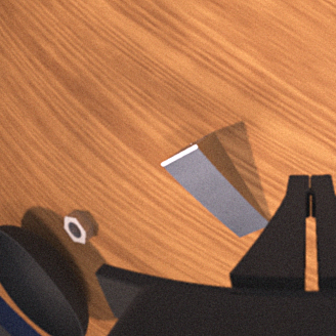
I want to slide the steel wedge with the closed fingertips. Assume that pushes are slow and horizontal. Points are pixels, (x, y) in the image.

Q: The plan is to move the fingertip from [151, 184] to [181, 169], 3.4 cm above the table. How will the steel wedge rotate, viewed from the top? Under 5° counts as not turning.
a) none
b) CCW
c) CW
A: c
